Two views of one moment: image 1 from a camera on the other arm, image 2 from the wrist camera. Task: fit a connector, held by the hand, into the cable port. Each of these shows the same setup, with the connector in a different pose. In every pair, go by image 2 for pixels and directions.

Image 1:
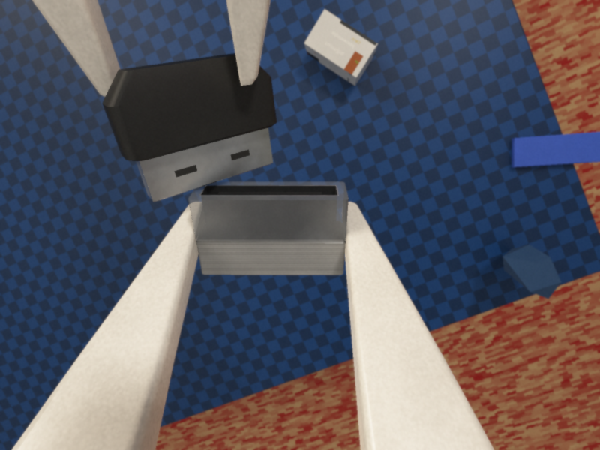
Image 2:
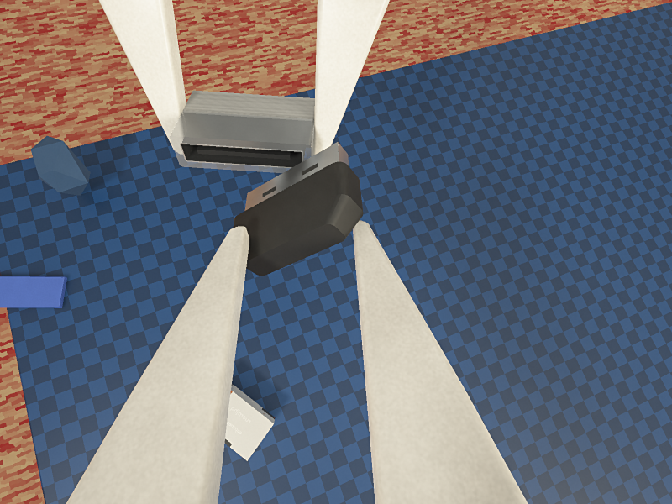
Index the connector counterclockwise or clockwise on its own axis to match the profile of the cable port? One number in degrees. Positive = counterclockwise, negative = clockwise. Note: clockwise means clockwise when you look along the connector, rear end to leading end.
-36
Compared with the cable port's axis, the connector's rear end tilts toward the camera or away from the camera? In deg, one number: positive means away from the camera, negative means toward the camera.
-2
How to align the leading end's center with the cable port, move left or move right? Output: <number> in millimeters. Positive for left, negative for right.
16.0
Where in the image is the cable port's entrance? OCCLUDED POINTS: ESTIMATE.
x=243, y=156

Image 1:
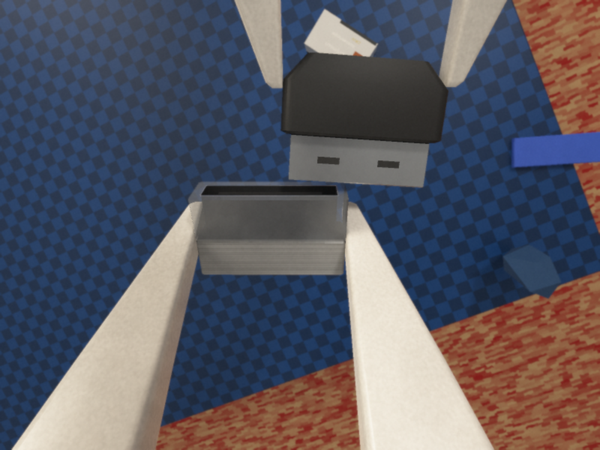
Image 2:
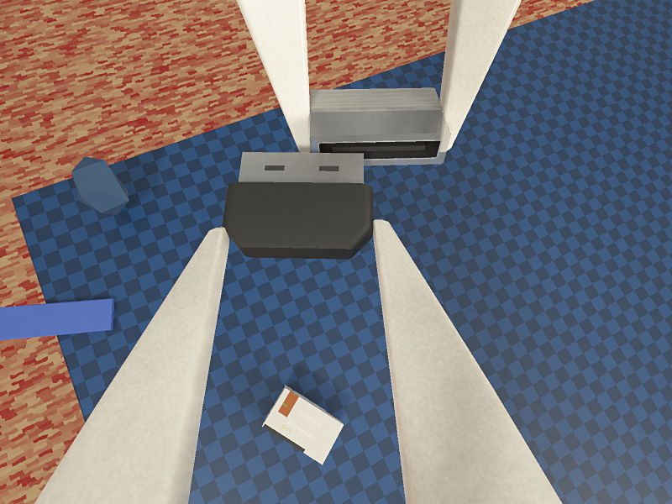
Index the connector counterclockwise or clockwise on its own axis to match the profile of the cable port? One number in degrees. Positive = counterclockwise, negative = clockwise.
-2
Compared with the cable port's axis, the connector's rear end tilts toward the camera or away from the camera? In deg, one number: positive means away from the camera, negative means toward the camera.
16
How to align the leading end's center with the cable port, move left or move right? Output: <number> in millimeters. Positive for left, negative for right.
-22.0
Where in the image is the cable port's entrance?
x=379, y=150
